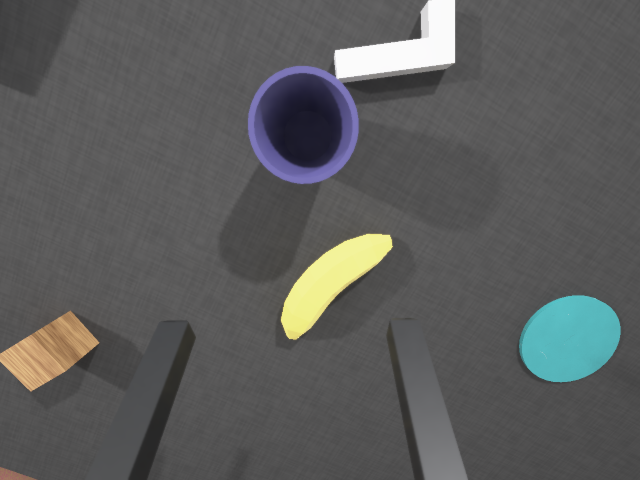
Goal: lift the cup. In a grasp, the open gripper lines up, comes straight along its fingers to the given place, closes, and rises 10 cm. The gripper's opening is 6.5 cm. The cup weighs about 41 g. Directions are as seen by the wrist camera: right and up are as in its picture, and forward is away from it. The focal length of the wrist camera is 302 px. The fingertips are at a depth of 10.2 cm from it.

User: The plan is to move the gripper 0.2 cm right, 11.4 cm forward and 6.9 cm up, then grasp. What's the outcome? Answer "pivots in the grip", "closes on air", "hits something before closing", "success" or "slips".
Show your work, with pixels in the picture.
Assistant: Open fingertips: (263, 183) and (354, 182)
Their height above the table: 3.5 cm
Way in: clear.
Between the pads: nothing. They close 0.3 cm to the side of it.
Answer: closes on air
